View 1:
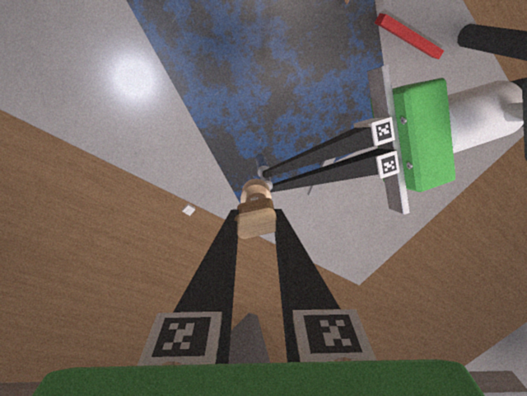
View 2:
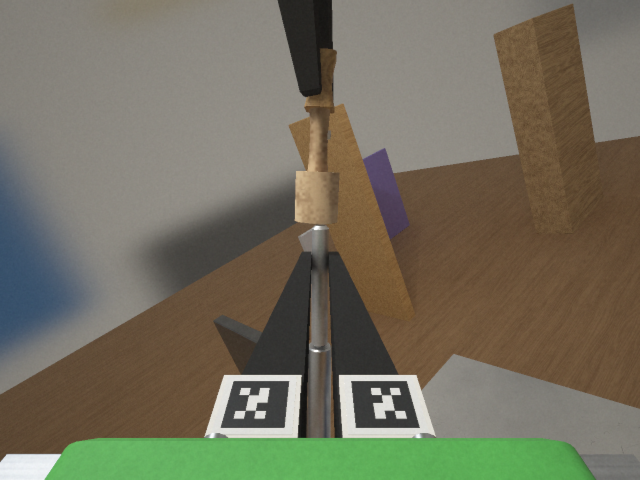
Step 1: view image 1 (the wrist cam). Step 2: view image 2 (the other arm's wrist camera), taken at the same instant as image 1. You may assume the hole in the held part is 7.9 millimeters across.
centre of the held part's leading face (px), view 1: (256, 192)
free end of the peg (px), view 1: (267, 186)
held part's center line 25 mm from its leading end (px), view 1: (256, 201)
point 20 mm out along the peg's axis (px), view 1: (269, 193)
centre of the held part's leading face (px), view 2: (316, 221)
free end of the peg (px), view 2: (320, 225)
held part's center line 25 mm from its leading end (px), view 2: (318, 164)
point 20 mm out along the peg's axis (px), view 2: (320, 177)
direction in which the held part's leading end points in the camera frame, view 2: [-0.04, 0.98, 0.17]
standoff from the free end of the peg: 0 mm
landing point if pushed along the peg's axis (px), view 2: (316, 222)
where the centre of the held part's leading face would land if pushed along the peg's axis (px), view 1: (256, 192)
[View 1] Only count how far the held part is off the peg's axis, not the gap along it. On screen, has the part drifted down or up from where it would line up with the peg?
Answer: Down
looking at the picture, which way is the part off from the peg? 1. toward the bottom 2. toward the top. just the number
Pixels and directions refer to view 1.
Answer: 1
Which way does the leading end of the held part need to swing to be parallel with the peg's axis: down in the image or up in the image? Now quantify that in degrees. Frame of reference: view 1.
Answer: 1° up
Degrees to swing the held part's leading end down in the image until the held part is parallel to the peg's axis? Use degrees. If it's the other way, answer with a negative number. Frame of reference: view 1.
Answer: -1
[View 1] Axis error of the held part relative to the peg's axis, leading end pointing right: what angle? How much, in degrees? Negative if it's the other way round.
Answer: 1
